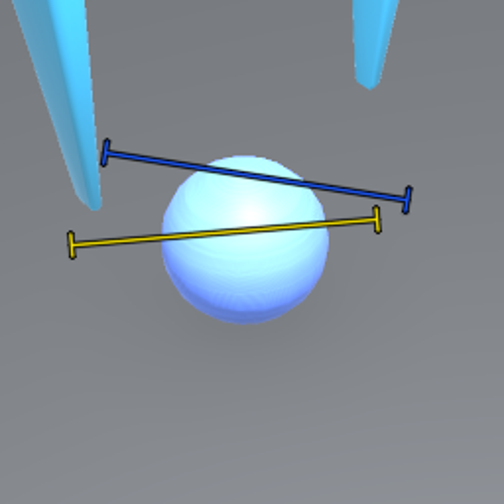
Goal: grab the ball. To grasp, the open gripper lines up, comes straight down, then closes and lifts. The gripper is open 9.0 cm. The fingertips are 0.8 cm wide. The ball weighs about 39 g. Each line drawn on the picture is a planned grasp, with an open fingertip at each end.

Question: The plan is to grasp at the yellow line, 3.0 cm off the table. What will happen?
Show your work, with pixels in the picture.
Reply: Open fingertips: (71, 245) and (377, 219)
Way in: clear.
The fingers overlap it by 2.0 cm from their tips.
Width at the pads: 4.8 cm
Once gripped, the pads press on it about 10° from head-on.
Weight: about 39 g
Center of mass: (245, 240), 0.2 cm horizontally from the middle of where it's gripped
The pads can hold that.
Answer: It's held firmly, and lifts cleanly.
